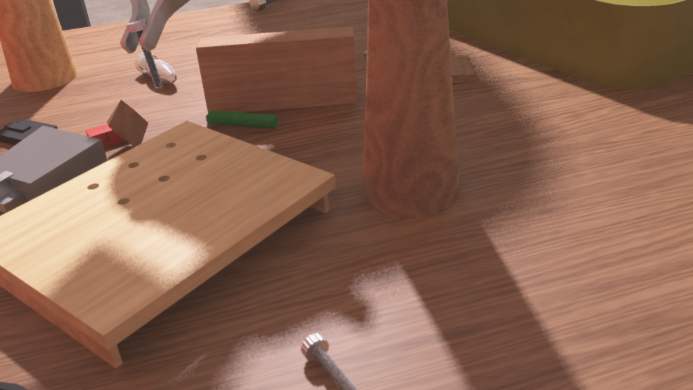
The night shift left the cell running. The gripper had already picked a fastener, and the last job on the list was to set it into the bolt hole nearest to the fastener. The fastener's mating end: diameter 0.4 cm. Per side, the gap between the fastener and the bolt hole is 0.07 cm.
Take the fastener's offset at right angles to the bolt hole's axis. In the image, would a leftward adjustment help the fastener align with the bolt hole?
Yes
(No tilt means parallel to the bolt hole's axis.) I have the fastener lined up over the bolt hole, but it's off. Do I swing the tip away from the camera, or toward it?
Away from the camera.
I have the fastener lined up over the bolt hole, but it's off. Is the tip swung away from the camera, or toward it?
Toward the camera.
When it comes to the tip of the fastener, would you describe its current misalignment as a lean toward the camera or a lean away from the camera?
Toward
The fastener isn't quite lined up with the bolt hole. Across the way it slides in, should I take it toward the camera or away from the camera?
toward
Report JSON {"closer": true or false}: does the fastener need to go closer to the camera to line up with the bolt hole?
{"closer": true}
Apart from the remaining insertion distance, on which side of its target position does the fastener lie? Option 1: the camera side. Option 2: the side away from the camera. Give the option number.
2
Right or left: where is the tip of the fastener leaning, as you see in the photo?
right
